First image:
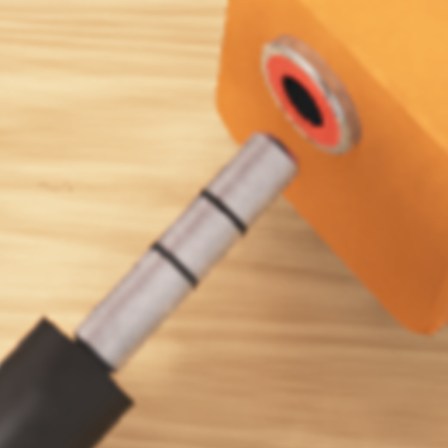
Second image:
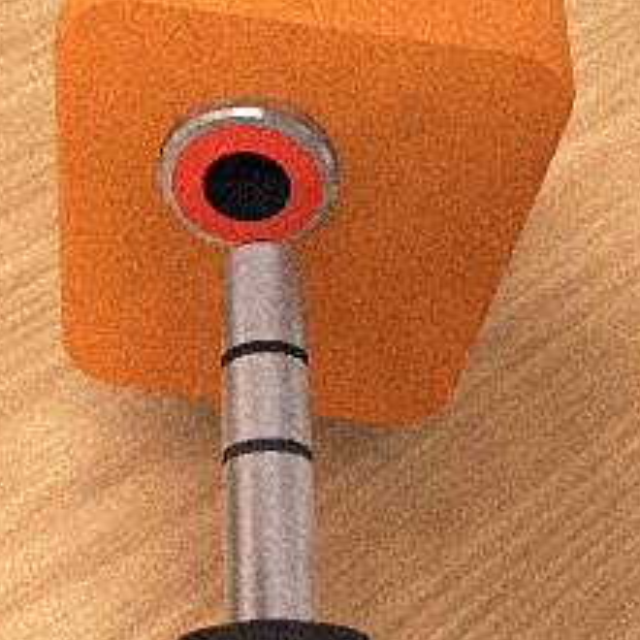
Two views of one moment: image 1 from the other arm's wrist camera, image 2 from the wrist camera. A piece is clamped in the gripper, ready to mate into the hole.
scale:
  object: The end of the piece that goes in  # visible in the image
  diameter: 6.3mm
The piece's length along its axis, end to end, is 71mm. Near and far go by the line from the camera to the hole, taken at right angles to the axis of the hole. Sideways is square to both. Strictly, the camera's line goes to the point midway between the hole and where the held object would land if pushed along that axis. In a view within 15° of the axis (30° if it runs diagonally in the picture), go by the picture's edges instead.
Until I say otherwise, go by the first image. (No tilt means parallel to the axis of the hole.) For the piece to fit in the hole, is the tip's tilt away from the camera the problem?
No

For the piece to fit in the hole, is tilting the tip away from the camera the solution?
Yes

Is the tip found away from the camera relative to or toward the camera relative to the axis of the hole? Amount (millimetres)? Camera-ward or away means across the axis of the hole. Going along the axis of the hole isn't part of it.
Away, 2.0 mm

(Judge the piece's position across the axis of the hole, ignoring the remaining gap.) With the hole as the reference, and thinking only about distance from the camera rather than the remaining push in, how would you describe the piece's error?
Further from the camera than the target

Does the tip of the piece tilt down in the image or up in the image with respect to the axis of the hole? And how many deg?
Up, 11°

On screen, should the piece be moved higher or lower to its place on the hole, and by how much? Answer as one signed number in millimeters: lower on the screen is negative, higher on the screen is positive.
+2.6 mm

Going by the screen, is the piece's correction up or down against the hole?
The correction is up on the screen.
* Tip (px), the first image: (282, 146)
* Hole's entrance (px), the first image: (302, 100)
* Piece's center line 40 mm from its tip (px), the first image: (22, 432)
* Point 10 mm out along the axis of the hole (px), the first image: (230, 153)
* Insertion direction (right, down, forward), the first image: [0.80, -0.50, 0.32]
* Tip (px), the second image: (261, 254)
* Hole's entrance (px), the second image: (246, 187)
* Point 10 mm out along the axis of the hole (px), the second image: (233, 281)
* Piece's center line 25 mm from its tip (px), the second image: (270, 571)
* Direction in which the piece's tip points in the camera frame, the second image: [0.00, -0.93, 0.37]
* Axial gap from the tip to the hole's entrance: 4.1 mm
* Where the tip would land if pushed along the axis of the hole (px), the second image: (265, 217)
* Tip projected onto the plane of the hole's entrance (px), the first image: (311, 125)
